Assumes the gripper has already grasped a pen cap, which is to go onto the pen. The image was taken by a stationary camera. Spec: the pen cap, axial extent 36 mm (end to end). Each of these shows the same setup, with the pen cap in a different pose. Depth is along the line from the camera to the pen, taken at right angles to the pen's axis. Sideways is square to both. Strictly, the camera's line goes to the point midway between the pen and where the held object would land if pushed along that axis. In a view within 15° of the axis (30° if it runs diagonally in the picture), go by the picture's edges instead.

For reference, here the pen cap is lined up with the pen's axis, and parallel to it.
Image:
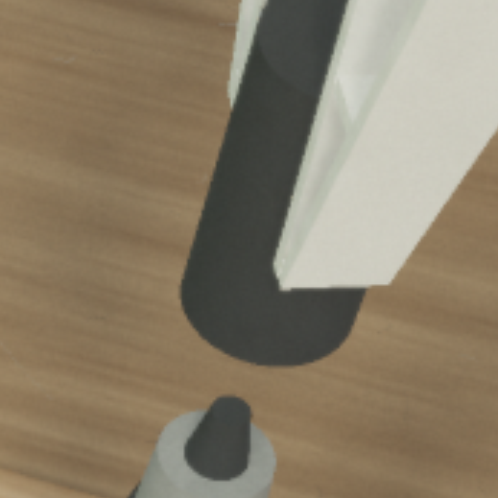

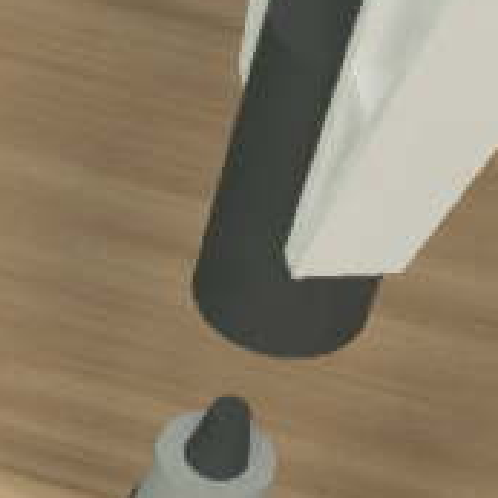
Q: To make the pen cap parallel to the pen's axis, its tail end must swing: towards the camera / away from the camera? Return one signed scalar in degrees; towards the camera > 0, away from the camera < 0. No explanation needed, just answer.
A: 3
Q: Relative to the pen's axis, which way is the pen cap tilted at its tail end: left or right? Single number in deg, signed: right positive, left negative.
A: -1
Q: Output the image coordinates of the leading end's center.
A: (279, 296)
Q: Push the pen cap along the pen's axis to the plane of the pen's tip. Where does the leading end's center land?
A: (235, 427)

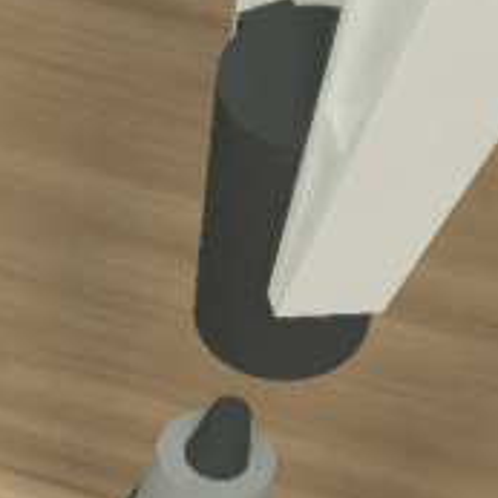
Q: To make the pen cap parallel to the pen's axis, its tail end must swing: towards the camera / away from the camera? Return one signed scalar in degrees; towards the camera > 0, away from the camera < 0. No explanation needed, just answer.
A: -7
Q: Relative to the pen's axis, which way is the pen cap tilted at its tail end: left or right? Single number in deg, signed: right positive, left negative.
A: -6
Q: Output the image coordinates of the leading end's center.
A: (281, 313)
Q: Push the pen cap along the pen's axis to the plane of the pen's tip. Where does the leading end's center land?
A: (249, 407)

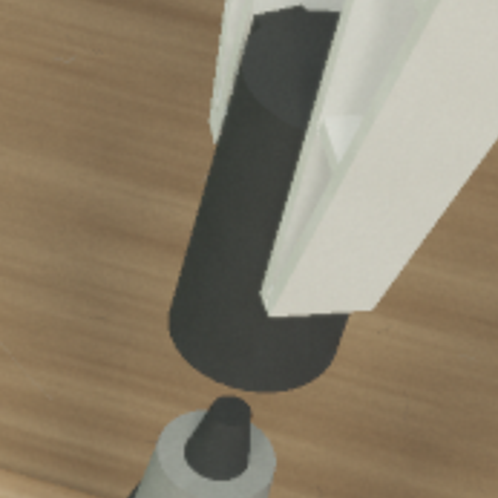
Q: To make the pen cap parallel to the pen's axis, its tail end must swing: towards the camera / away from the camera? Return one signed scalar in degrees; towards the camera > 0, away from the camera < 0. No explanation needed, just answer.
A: 1
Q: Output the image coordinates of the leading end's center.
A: (251, 331)
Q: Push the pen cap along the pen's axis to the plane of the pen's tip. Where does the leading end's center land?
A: (235, 381)

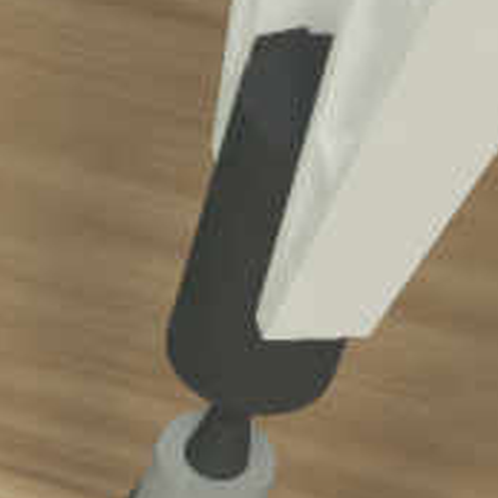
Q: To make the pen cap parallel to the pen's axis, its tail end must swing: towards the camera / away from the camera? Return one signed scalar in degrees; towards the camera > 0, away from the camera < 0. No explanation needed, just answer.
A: 0
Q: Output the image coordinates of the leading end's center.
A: (250, 352)
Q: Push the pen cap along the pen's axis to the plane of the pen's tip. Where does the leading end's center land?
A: (231, 409)

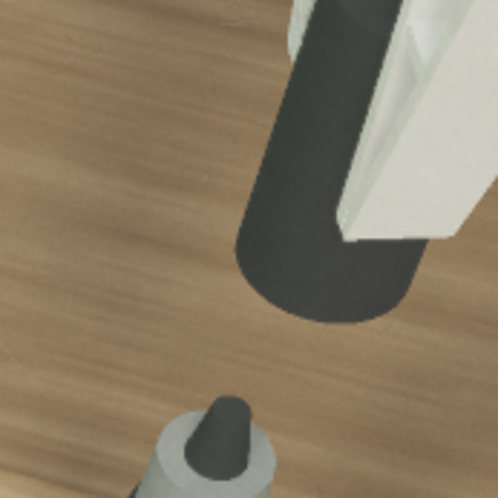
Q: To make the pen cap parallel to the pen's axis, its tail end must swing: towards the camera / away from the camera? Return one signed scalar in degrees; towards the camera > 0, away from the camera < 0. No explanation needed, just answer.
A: 2
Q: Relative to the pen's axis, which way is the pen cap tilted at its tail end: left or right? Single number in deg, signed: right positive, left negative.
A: 1
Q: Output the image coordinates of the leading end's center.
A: (322, 261)
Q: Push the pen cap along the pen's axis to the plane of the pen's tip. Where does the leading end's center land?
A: (272, 406)

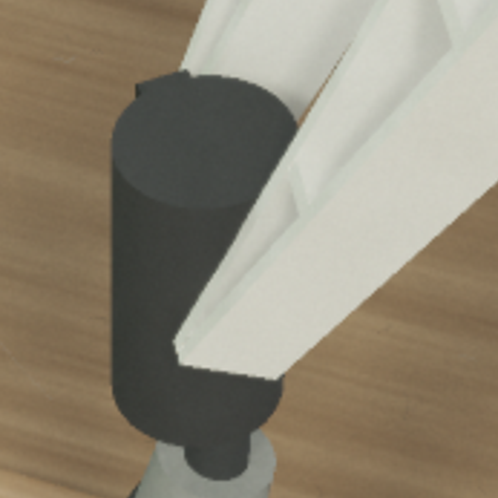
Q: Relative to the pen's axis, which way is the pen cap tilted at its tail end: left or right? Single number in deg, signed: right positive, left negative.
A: -9
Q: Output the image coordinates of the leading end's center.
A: (196, 384)
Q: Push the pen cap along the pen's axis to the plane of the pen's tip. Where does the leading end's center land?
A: (188, 409)

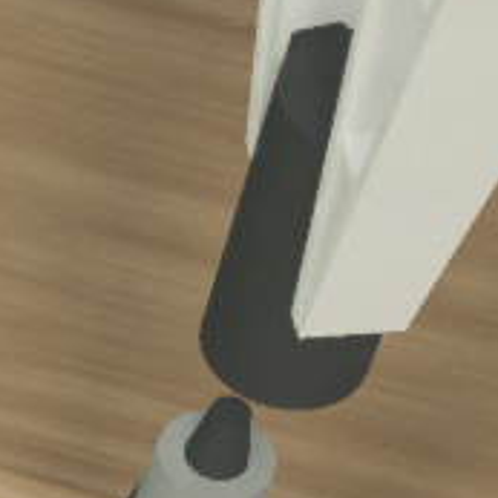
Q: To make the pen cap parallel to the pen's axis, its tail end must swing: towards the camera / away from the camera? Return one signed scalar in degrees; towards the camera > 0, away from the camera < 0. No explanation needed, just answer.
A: 0
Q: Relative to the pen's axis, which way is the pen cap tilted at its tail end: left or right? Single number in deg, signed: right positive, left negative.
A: 0
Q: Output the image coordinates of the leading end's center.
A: (284, 347)
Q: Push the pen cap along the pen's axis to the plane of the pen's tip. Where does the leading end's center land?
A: (263, 407)
